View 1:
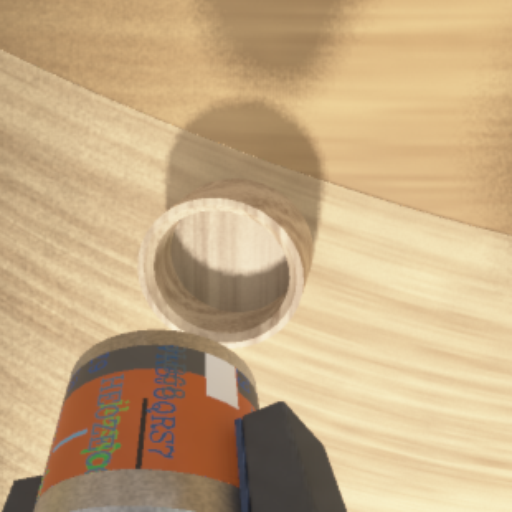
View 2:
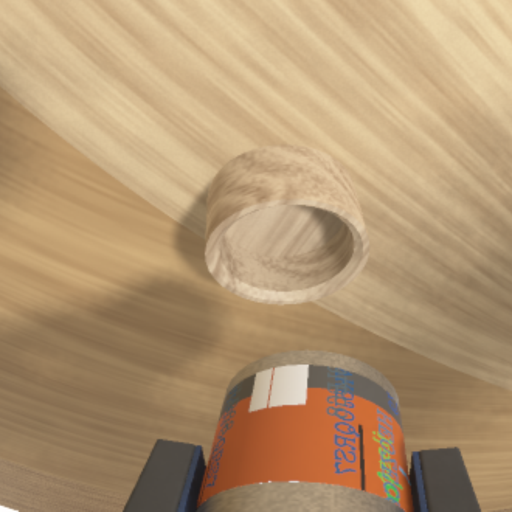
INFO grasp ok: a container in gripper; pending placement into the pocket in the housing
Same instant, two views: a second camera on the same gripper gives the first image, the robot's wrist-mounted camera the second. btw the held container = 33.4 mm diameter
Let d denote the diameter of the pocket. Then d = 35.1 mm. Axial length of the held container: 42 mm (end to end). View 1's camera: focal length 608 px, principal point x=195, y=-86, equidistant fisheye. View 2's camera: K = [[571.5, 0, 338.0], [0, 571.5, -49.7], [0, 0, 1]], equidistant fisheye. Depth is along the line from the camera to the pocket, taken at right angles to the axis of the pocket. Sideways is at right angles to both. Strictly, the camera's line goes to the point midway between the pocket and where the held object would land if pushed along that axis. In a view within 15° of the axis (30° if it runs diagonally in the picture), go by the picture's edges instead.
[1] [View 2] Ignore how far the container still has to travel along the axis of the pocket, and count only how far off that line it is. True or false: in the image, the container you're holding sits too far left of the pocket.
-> False
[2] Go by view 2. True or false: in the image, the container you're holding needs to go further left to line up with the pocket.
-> True
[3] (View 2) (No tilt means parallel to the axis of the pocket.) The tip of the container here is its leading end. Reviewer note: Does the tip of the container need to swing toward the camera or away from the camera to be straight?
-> The tip needs to swing 19° toward the camera.
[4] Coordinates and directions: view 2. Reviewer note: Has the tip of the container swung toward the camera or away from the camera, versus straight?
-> The tip has swung 19° away from the camera.
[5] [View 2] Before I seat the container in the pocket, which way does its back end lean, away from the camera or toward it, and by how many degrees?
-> Toward the camera, by 19 degrees.
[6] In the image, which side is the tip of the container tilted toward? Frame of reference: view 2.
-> Right
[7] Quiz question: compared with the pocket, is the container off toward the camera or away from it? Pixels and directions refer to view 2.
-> Toward it
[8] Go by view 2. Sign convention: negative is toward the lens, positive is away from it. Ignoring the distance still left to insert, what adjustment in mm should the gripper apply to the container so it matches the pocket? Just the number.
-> 6
